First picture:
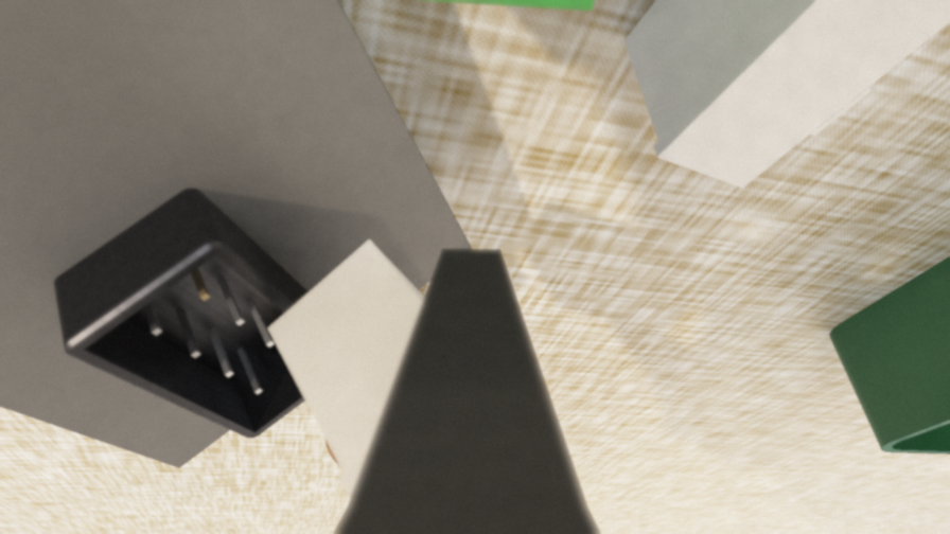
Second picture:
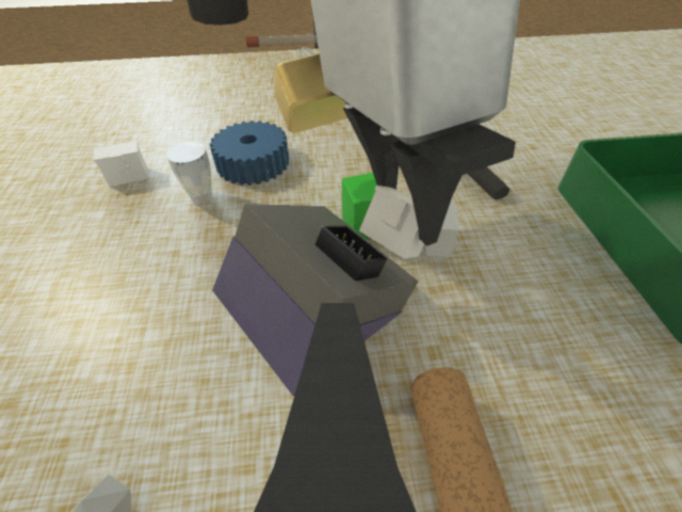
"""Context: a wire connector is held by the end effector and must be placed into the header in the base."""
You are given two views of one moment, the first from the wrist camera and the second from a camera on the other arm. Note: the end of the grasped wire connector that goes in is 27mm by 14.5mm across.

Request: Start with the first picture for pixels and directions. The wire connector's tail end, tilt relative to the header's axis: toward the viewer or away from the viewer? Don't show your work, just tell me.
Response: toward
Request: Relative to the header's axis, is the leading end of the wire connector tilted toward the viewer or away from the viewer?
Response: away
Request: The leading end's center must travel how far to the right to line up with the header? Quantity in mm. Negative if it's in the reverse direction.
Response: -16
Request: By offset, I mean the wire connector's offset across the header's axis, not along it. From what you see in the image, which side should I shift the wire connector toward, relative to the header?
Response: The left
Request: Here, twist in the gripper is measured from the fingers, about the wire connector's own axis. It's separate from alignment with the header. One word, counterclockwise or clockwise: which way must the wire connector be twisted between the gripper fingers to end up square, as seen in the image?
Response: clockwise
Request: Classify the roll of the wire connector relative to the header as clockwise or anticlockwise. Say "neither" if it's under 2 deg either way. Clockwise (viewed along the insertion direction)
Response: anticlockwise
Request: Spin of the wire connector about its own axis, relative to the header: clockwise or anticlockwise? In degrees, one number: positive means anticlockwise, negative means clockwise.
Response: 4
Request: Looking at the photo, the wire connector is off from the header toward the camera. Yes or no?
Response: No
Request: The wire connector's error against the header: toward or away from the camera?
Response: Away
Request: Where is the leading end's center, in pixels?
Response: (381, 334)
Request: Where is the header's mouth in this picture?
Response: (238, 358)
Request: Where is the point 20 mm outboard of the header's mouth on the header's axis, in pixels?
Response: (299, 504)
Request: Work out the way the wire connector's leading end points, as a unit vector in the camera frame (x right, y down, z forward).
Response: [-0.55, -0.54, 0.64]
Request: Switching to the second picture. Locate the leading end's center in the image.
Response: (388, 244)
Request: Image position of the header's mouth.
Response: (354, 242)
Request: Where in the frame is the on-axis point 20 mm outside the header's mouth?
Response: (372, 204)
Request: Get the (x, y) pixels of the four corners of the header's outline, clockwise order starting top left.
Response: (325, 227), (346, 226), (385, 257), (364, 260)
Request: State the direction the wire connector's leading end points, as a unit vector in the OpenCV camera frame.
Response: [-0.36, 0.87, 0.35]
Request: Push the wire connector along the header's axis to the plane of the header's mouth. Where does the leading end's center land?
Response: (385, 250)
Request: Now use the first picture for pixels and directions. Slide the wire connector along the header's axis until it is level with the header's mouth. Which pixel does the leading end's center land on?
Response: (369, 316)
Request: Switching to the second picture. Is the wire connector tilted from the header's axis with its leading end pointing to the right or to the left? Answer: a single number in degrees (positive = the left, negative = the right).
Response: -2
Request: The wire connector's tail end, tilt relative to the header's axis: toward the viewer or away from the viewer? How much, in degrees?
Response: away, 5 deg
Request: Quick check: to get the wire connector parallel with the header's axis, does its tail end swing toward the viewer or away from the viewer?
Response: toward
